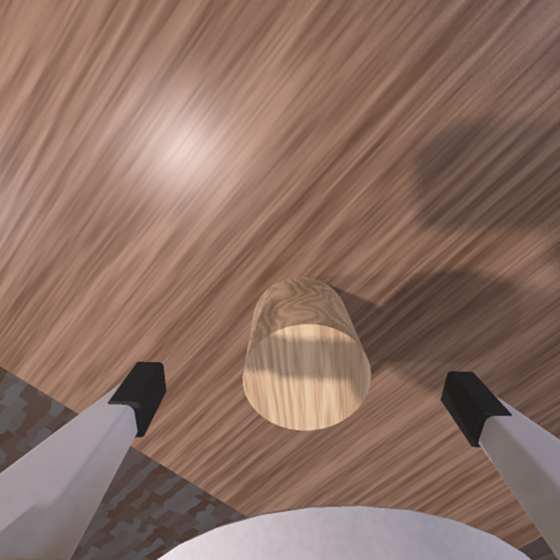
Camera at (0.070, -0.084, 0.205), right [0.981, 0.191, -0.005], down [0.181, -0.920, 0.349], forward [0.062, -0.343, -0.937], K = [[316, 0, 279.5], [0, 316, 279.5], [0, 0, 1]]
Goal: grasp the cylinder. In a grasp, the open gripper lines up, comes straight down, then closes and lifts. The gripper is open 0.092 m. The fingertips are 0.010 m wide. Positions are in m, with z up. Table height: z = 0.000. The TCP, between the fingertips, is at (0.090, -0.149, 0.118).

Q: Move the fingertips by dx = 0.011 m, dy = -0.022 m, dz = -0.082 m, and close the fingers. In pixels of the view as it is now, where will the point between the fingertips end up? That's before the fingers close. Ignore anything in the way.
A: (304, 325)

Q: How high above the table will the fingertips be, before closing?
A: 0.036 m

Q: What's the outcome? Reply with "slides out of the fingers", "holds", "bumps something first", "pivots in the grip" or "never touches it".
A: holds

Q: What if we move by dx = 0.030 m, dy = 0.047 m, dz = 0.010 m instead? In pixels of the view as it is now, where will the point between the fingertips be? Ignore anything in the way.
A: (460, 277)

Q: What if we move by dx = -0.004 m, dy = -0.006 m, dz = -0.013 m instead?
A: (289, 370)

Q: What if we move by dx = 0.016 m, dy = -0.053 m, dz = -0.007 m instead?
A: (313, 480)

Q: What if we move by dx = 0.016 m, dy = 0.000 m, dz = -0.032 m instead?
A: (335, 338)

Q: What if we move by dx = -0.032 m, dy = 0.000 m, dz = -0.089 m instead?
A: (240, 274)

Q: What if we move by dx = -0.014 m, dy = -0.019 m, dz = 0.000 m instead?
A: (254, 418)

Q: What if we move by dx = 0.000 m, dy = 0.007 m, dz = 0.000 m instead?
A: (309, 364)

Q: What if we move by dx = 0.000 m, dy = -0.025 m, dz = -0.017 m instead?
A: (288, 403)
